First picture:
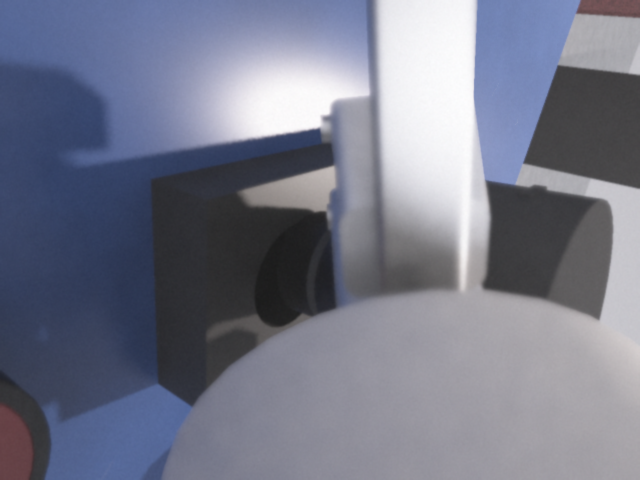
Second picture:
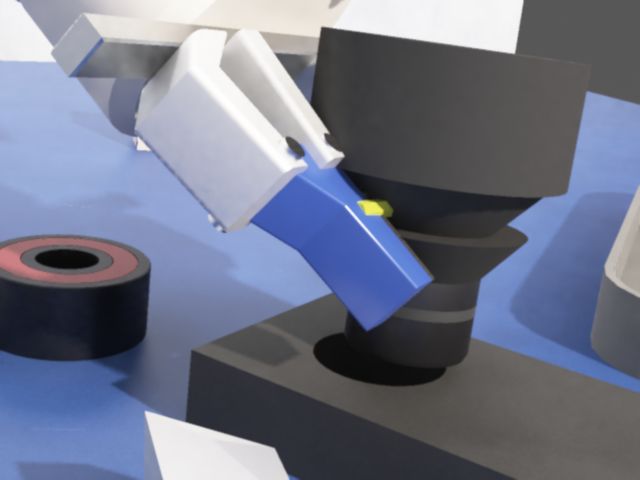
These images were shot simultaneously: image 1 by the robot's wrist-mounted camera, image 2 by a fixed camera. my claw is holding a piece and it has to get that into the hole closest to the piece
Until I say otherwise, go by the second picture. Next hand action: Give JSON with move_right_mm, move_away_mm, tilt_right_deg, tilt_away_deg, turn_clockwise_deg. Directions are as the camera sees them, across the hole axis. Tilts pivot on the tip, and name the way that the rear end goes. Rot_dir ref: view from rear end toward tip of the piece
{"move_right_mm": -4.8, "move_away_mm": -1.7, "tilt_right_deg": -1, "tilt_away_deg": -5, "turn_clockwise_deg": 0}
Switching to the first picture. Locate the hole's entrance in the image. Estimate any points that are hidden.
(293, 275)
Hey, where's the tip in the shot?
(310, 260)
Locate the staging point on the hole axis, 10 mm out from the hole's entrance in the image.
(325, 289)
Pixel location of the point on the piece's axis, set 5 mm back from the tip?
(326, 265)
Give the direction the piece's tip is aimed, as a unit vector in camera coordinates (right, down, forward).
[-0.78, -0.21, 0.59]
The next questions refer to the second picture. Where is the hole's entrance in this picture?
(379, 357)
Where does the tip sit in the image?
(405, 346)
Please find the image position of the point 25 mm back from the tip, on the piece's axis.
(424, 227)
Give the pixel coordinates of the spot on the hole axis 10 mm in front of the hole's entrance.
(385, 311)
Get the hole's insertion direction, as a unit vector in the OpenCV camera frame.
[-0.11, 0.95, 0.28]
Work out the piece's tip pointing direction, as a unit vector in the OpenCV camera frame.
[-0.14, 0.97, 0.20]
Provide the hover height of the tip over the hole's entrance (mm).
2.3
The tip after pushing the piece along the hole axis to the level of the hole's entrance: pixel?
(403, 357)
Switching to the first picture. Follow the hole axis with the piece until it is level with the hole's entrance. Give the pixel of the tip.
(303, 257)
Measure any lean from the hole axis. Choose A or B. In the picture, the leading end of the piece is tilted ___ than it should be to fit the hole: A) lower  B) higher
A
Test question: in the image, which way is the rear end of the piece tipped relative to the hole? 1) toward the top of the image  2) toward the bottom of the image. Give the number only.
1
